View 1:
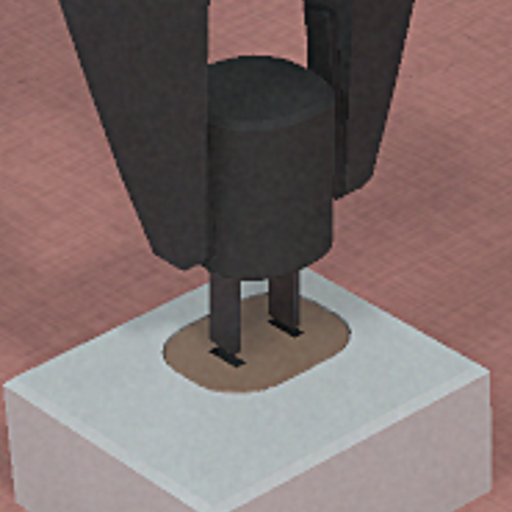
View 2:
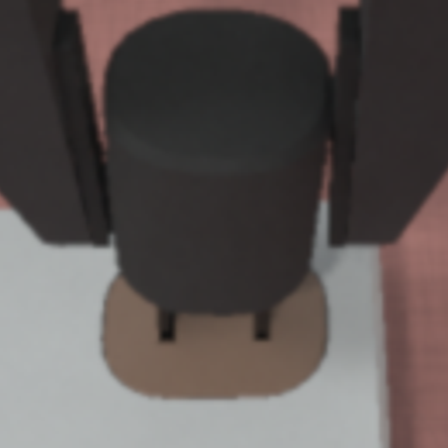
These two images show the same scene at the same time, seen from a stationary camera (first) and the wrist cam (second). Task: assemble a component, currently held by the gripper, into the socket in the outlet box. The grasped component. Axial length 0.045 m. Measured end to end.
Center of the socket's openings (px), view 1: (256, 342)
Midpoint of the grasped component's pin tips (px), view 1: (254, 335)
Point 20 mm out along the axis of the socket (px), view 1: (251, 236)
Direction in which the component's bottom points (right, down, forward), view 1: [-0.01, 0.84, 0.55]
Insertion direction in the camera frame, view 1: [0.04, 0.81, 0.58]
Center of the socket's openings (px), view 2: (214, 319)
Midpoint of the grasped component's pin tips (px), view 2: (212, 312)
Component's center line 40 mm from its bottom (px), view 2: (218, 109)
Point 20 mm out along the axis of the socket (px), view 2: (207, 230)
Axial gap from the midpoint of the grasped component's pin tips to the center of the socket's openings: 1.4 mm
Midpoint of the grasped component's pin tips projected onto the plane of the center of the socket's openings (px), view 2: (213, 318)
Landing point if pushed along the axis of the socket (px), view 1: (255, 342)
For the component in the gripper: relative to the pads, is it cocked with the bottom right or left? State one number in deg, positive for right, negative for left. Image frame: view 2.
-3
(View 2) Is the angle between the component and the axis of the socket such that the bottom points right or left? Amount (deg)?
Left, 3°
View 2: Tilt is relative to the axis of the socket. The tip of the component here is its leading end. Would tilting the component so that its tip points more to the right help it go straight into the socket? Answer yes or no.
yes
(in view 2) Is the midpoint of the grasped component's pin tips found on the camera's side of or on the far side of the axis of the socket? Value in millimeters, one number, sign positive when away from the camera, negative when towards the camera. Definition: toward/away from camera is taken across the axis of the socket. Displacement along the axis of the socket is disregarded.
0.2
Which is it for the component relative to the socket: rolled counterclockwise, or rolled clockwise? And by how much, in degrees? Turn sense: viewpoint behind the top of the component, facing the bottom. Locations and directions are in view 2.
Clockwise, 1°
